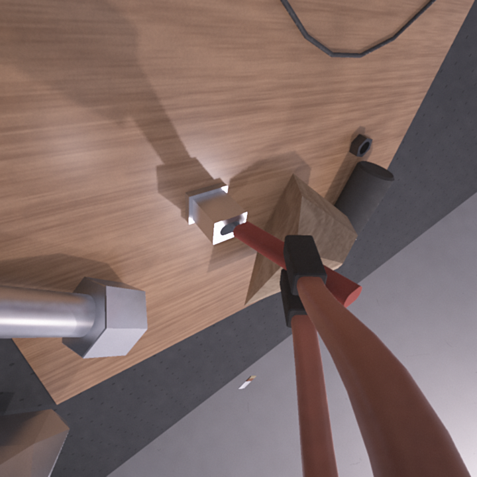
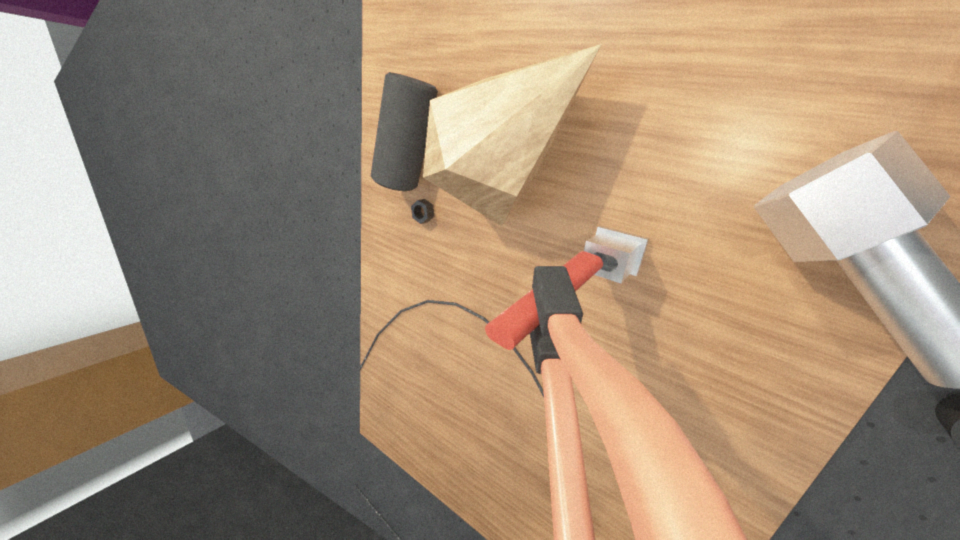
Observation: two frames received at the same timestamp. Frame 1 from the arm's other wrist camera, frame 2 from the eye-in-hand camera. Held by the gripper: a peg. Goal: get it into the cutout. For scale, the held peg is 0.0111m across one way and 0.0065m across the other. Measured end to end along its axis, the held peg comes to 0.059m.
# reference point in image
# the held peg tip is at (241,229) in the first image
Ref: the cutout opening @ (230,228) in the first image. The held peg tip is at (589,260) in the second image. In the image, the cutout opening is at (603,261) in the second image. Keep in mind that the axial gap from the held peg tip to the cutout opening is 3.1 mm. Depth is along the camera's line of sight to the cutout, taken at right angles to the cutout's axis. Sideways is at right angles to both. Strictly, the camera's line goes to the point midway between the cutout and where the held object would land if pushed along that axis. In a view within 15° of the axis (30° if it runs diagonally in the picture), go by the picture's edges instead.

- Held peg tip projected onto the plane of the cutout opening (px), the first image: (238,225)

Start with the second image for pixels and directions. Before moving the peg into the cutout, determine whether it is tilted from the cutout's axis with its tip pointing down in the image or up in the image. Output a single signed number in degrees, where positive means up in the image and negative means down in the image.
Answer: +10

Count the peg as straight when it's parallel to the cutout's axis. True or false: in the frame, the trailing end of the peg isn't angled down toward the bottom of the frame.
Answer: False
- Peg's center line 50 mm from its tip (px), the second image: (517,321)
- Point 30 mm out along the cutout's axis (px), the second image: (577,283)
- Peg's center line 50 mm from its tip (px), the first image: (331,283)
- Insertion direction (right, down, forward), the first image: [-0.57, -0.61, 0.55]
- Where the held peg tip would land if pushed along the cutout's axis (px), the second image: (592,258)
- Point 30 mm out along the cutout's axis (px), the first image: (269,271)
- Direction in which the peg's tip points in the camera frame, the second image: [0.66, -0.40, 0.64]

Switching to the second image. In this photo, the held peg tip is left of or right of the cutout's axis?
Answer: Left

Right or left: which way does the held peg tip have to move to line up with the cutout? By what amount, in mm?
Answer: Right, 4.6 mm

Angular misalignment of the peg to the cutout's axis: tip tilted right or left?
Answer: Right

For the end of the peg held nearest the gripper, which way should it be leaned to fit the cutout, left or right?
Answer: right

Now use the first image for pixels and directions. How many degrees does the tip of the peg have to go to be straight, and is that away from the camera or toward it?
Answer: 6°, toward the camera

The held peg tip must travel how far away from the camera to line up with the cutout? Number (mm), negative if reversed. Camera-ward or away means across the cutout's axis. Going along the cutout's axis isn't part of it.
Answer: -2.6

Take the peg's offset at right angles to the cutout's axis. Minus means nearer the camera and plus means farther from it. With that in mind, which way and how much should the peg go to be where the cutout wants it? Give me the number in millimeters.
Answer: -2.6 mm
